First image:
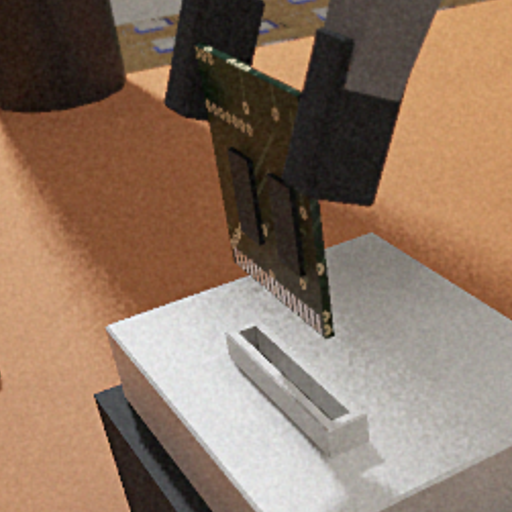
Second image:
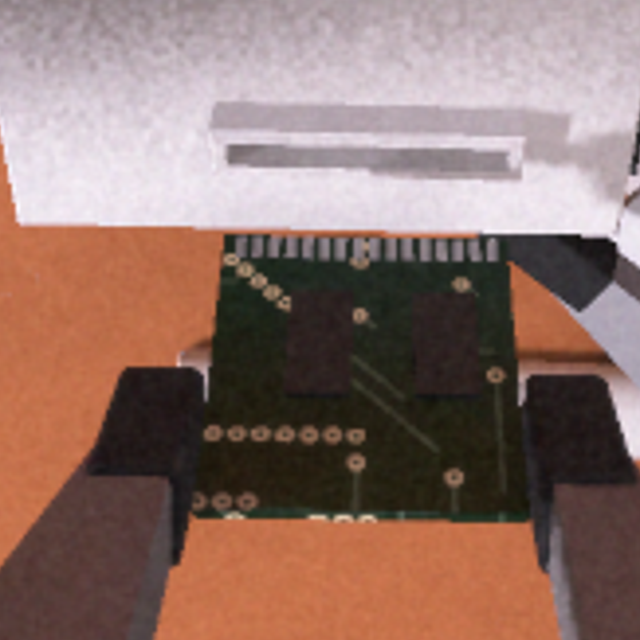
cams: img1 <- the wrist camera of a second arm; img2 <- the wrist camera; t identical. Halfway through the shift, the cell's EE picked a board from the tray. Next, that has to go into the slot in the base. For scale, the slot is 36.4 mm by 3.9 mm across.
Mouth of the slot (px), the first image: (290, 369)
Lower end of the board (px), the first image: (280, 297)
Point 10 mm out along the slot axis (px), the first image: (283, 322)
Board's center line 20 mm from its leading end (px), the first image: (264, 189)
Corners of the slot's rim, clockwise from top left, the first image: (237, 332), (255, 325), (351, 412), (331, 421)
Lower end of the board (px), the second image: (366, 240)
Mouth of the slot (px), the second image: (367, 158)
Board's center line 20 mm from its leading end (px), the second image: (363, 369)
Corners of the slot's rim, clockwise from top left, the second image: (225, 144), (510, 150), (507, 172), (227, 166)
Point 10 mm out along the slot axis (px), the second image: (366, 212)
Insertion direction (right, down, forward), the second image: [0.01, -0.66, 0.75]
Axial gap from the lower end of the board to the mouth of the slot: 15.1 mm
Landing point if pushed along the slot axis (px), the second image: (367, 156)
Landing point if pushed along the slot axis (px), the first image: (291, 368)

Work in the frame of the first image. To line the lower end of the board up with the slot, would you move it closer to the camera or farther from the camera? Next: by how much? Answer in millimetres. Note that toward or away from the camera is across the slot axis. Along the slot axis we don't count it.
0.1 mm closer

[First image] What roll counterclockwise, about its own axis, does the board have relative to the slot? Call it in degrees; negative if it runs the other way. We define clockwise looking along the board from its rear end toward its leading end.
0
